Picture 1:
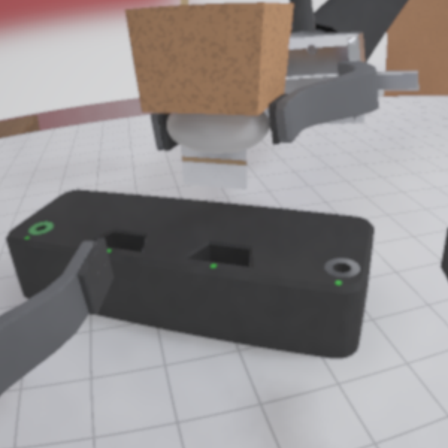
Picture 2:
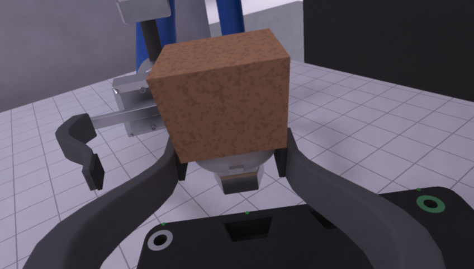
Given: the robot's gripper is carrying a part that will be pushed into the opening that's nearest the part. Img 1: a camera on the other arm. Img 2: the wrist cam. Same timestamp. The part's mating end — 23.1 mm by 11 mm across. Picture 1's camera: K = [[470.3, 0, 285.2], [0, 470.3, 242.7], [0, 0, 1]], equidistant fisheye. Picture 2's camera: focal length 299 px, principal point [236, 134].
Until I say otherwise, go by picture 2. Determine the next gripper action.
It's lined up and straight, so push it straight in.
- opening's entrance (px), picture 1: [223, 252]
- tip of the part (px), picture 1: [220, 181]
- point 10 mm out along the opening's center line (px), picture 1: [221, 229]
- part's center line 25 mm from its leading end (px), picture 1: [217, 111]
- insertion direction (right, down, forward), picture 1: [0.00, 0.87, 0.49]
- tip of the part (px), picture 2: [240, 184]
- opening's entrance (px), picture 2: [248, 228]
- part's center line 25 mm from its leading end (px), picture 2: [232, 137]
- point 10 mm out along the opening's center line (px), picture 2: [246, 213]
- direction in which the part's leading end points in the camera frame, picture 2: [0.14, 0.84, 0.52]
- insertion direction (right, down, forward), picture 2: [0.13, 0.85, 0.50]
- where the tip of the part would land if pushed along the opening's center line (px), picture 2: [248, 228]
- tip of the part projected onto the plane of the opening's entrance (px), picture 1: [224, 252]
